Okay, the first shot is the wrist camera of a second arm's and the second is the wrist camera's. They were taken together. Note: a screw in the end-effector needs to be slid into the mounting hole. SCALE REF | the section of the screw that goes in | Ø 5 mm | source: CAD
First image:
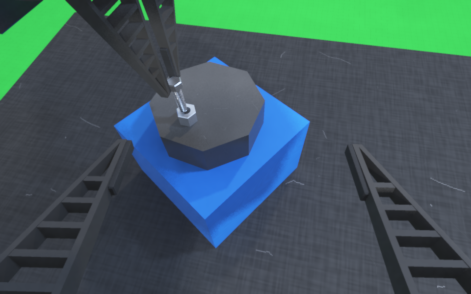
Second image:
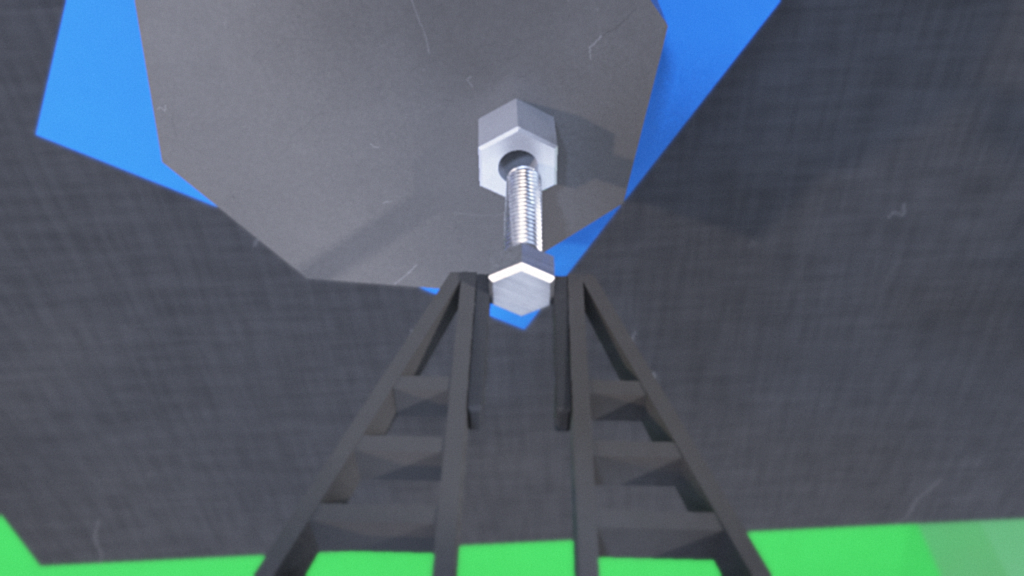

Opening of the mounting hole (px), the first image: (185, 110)
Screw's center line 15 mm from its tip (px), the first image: (176, 91)

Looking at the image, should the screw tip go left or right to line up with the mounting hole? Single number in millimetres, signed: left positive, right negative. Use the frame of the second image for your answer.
1
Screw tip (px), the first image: (183, 109)
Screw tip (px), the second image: (523, 179)
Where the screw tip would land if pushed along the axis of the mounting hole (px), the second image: (523, 174)
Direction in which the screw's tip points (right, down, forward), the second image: [0.02, -0.70, 0.71]

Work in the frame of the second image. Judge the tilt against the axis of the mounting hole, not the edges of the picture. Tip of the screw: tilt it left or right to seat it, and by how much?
Left by 3°

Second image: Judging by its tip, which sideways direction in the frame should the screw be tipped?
Left

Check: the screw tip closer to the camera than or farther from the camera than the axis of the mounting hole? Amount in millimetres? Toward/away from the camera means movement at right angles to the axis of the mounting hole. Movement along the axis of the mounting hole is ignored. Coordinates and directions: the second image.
1 mm farther

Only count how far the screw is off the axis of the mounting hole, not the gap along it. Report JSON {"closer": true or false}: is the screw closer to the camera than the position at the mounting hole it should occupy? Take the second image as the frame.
{"closer": false}
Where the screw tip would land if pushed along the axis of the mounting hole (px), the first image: (183, 111)
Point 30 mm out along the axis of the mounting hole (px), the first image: (175, 73)
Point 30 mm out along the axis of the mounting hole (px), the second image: (526, 311)
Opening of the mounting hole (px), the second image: (518, 167)
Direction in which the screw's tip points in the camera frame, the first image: [0.10, 0.59, 0.80]
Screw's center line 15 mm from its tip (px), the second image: (522, 252)

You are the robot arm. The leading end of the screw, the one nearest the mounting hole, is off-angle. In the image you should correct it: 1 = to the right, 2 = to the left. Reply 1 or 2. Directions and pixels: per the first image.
2

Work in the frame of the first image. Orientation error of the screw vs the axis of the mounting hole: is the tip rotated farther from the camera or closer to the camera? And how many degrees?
5° closer

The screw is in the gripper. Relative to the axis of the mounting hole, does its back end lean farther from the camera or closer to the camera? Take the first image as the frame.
Farther
